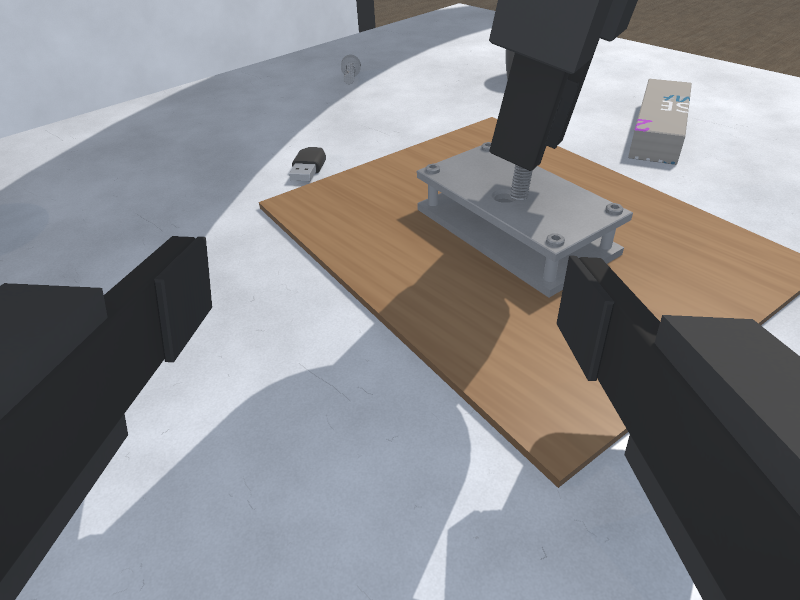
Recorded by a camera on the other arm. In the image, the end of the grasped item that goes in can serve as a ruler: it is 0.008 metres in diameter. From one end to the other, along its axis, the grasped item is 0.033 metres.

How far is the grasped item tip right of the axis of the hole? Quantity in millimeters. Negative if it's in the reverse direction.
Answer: 6

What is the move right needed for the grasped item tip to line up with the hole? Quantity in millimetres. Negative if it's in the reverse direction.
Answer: -6

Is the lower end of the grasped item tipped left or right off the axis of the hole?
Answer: Left

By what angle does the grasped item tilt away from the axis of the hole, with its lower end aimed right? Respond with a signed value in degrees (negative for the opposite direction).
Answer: -4.1

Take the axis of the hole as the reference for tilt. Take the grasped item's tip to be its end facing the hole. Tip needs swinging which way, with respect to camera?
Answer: Away from the camera.

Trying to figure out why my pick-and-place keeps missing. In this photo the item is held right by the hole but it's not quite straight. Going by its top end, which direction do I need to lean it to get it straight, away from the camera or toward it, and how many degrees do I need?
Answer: Toward the camera, 10.0°

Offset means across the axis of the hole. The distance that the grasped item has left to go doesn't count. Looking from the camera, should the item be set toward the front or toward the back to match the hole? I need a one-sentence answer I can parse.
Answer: It should be set toward the back.

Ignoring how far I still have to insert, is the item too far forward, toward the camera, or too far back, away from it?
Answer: It's too far forward.
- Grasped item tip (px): [518, 196]
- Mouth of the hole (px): [504, 195]
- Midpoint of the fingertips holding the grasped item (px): [526, 147]
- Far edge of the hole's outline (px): [505, 190]
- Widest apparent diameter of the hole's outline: 20 px
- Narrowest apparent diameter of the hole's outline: 10 px
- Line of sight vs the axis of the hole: 59.8 degrees
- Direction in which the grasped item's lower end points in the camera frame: [-0.07, 0.85, 0.52]
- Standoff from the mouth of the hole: 1 mm
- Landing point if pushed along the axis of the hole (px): [518, 198]
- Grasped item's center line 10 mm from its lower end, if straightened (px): [520, 176]
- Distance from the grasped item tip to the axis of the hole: 6 mm
